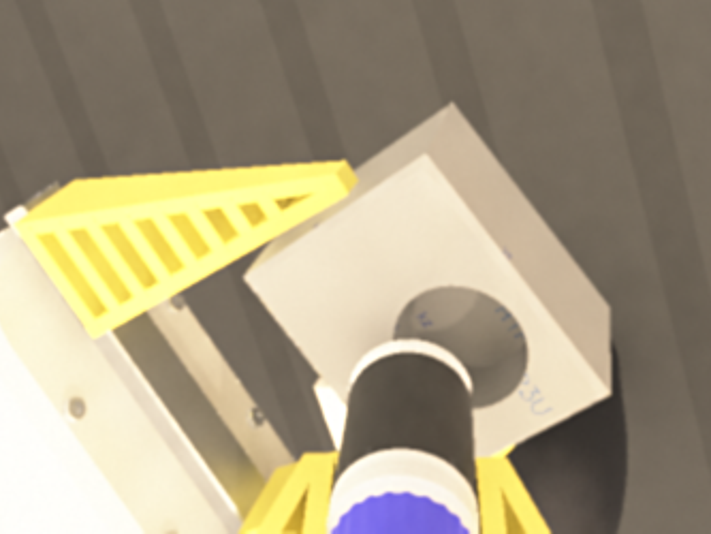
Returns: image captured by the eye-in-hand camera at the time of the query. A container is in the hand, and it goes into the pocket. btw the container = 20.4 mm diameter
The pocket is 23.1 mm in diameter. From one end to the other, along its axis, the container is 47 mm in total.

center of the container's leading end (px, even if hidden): (411, 387)
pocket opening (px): (459, 348)
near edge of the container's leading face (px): (423, 345)
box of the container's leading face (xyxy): [362, 344, 459, 429]
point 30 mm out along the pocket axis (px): (426, 471)
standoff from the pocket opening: 3.2 mm
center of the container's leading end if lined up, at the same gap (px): (456, 359)
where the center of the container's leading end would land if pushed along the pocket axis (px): (414, 376)
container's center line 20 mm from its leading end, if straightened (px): (383, 469)
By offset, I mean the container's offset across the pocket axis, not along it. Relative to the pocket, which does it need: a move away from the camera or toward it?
toward
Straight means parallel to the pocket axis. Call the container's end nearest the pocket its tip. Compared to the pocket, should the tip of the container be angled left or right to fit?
Right.
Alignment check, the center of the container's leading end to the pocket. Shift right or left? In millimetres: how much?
5.8 mm right
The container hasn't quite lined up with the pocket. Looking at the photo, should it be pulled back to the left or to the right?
It should be pulled back to the right.
